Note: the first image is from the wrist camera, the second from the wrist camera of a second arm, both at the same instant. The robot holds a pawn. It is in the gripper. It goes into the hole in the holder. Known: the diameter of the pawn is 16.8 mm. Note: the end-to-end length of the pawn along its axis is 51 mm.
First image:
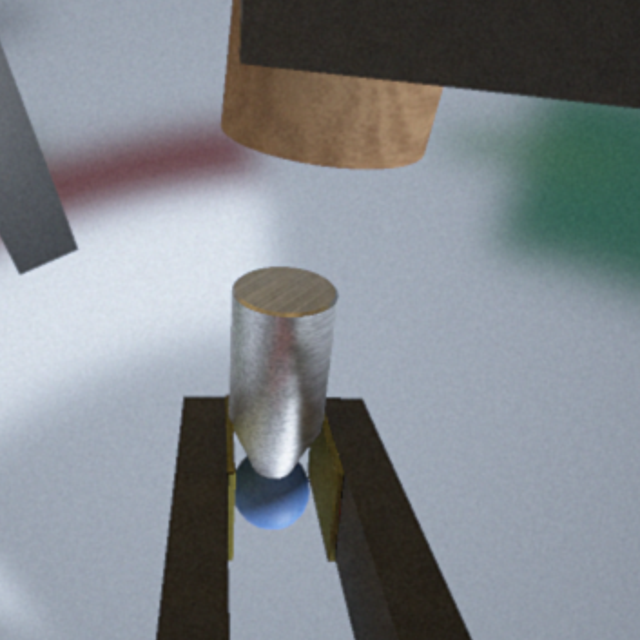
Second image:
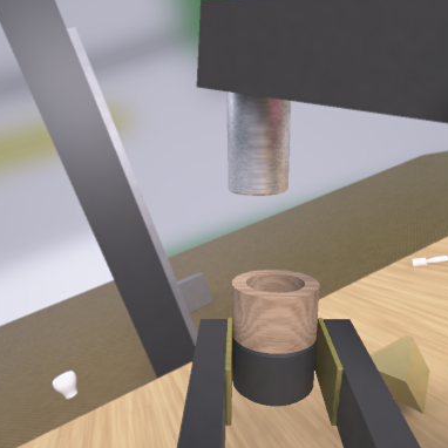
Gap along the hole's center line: 26 mm

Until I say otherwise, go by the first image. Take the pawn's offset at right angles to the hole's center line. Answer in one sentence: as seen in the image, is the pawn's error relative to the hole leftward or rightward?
Its error is leftward.

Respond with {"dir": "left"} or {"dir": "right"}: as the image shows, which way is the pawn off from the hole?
{"dir": "left"}
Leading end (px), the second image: (258, 190)
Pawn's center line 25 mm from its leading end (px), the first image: (275, 412)
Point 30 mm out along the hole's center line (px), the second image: (278, 176)
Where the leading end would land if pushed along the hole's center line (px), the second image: (256, 278)

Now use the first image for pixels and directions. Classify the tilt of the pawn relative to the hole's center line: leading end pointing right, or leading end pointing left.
Left

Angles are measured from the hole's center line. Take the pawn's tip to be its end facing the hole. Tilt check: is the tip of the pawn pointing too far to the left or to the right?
left
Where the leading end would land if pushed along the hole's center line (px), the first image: (314, 120)
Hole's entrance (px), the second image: (275, 282)

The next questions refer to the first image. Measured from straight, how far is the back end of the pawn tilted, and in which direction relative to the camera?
2°, toward the camera

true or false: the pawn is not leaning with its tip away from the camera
false

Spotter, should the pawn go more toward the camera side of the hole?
Yes

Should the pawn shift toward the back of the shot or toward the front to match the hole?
Toward the front
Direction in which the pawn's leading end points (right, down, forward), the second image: [0.01, 0.94, 0.35]
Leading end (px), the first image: (284, 287)
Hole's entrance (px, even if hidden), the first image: (321, 134)
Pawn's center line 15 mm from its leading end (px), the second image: (258, 134)

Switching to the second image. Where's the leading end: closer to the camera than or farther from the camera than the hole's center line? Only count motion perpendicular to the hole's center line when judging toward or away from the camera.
Farther

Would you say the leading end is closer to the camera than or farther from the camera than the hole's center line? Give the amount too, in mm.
4 mm farther
